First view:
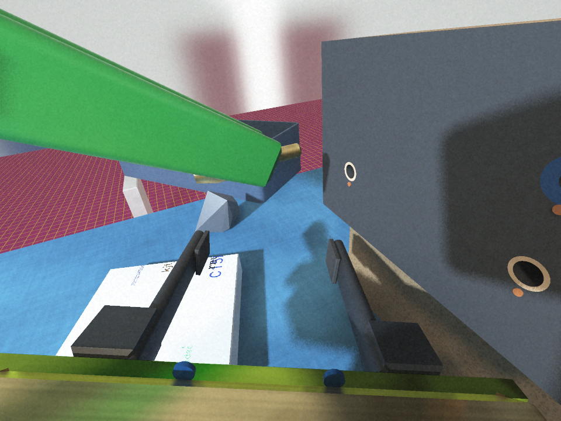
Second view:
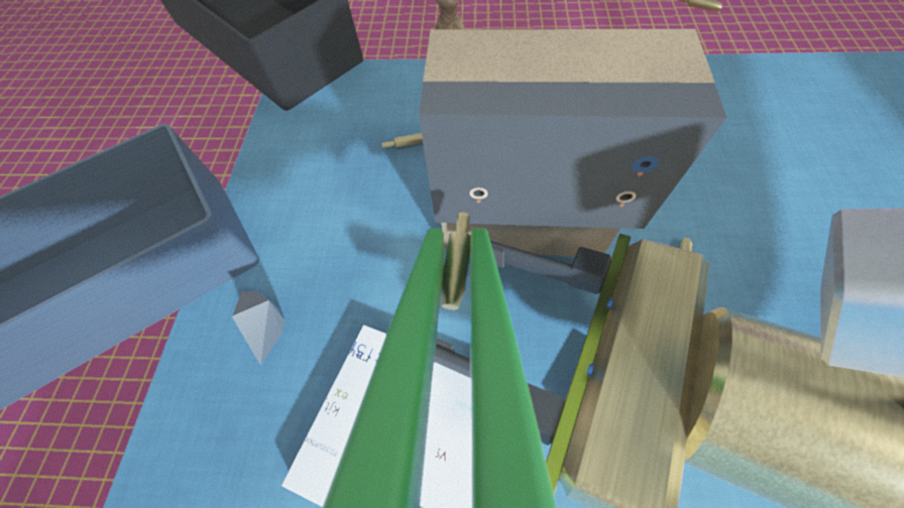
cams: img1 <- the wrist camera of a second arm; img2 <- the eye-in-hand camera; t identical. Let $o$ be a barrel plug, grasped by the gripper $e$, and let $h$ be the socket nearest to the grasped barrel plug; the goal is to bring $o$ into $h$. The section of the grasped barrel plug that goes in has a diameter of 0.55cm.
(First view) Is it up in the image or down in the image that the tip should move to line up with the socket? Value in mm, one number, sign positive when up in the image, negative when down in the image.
-13.4

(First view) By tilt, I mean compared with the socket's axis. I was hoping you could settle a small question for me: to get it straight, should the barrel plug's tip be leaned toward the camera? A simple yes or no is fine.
No
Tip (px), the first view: [299, 149]
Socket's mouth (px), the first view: [350, 171]
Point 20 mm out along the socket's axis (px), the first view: [307, 183]
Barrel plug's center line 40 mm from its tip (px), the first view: [197, 174]
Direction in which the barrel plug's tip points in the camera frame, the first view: [0.94, -0.27, 0.20]
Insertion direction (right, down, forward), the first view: [0.92, -0.27, 0.29]
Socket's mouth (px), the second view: [478, 193]
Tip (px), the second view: [464, 214]
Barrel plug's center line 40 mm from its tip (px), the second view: [450, 304]
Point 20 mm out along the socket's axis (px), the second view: [477, 229]
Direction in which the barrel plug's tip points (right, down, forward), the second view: [0.14, -0.90, 0.42]
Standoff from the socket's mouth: 19.9 mm
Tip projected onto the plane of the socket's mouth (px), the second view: [466, 176]
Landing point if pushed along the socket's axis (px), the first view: [343, 139]

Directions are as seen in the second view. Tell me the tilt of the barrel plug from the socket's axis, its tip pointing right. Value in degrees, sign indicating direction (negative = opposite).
4

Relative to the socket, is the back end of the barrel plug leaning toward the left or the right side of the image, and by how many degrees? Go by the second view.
Toward the left side, 4 degrees

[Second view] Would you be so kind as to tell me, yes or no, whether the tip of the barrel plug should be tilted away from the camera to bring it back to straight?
Yes
